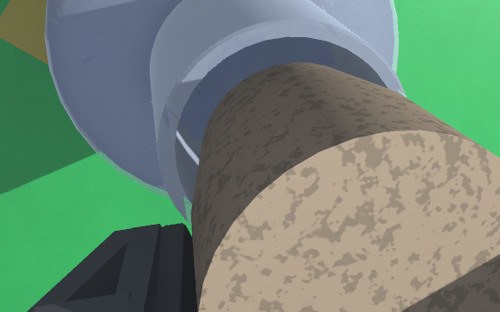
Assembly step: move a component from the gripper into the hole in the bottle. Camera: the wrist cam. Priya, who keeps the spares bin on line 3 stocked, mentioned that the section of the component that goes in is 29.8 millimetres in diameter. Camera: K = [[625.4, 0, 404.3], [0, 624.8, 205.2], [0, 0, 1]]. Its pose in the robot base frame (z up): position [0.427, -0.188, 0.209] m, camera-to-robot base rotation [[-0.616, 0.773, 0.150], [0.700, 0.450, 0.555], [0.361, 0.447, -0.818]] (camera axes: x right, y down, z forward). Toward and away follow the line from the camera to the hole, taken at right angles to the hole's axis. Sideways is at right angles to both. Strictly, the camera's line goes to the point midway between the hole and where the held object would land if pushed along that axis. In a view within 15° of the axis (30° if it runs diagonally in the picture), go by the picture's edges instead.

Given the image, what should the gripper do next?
It's lined up and straight, so slide it straight in.

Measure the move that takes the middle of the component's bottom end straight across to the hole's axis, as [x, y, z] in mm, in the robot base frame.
[0.1, -0.1, 0.0]

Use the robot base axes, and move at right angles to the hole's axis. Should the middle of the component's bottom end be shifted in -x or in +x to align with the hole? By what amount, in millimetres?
0.1 mm +x

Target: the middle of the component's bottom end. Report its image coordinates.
[298, 154]

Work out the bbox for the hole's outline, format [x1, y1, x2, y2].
[175, 37, 399, 247]

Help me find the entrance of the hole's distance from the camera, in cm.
8.5 cm

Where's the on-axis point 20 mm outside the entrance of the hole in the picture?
[334, 219]

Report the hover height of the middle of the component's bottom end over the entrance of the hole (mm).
1.4

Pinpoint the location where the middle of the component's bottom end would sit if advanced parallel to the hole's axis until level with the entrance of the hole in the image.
[295, 150]

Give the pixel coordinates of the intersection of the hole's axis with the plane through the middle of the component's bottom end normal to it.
[296, 154]

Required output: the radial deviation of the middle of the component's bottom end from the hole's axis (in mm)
0.1
